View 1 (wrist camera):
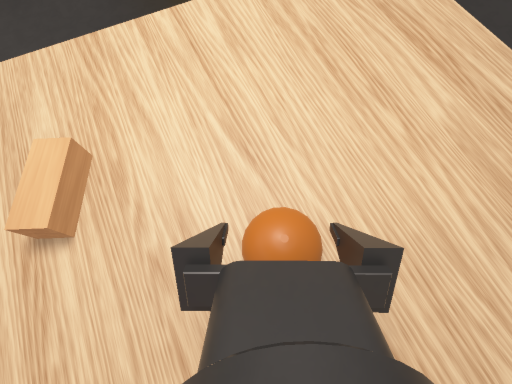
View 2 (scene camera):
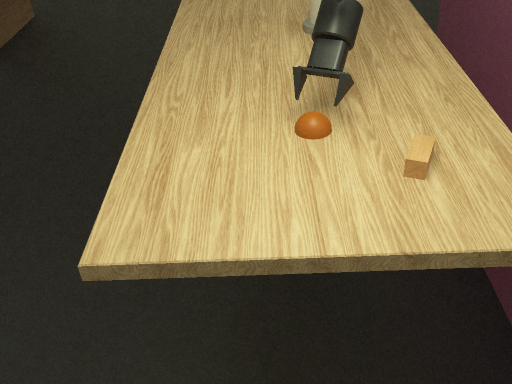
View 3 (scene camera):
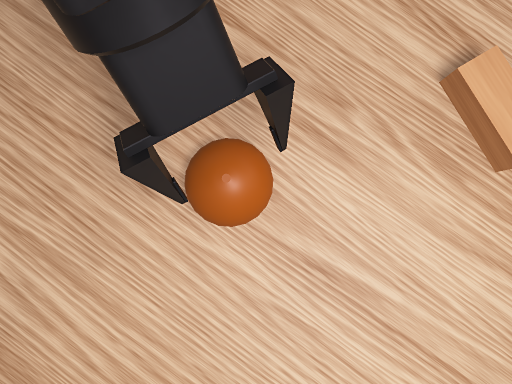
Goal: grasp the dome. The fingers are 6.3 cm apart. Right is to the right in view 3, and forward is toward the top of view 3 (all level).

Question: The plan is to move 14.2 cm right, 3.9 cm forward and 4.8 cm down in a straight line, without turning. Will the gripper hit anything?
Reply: Yes.
